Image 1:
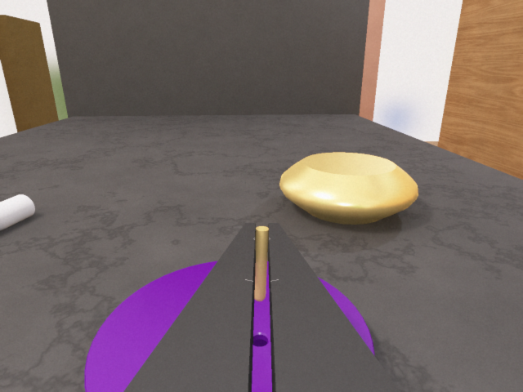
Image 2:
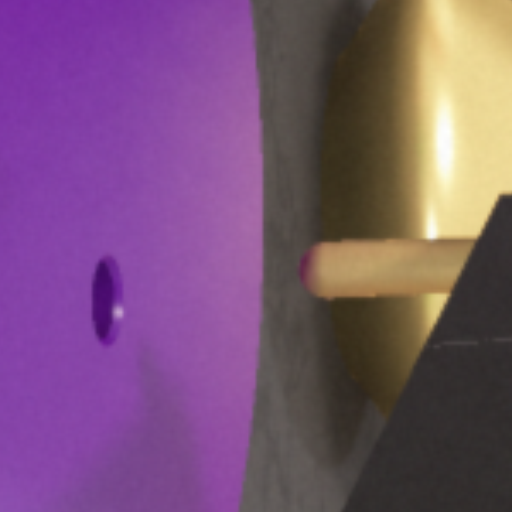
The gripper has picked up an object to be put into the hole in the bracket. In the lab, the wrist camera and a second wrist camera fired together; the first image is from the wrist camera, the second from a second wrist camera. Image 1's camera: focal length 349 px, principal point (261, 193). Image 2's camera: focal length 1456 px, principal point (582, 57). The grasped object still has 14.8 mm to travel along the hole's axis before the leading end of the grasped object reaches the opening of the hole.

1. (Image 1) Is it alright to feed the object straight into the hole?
Not yet. Tilt the object's rear end 2 deg left and 3 deg to the near side, pivoting on its tip. Shift the object 3 mm to the near side. Then slide it straight in.
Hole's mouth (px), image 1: (259, 339)
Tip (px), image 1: (259, 300)
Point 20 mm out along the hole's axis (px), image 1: (259, 293)
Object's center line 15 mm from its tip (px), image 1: (260, 263)
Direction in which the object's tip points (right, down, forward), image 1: [-0.04, 0.96, 0.28]
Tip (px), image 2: (299, 271)
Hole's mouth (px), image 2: (107, 300)
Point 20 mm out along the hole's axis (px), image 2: (357, 288)
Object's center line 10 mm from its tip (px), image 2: (422, 266)
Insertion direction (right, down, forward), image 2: [-1.00, 0.05, 0.02]
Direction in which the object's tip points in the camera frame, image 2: [-1.00, 0.03, -0.05]
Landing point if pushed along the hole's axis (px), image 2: (119, 279)
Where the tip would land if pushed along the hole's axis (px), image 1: (259, 333)

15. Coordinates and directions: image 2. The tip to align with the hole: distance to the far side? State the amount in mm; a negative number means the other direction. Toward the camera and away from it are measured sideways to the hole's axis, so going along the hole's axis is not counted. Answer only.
-3

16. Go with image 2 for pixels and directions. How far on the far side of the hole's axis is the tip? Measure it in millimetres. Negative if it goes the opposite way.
3
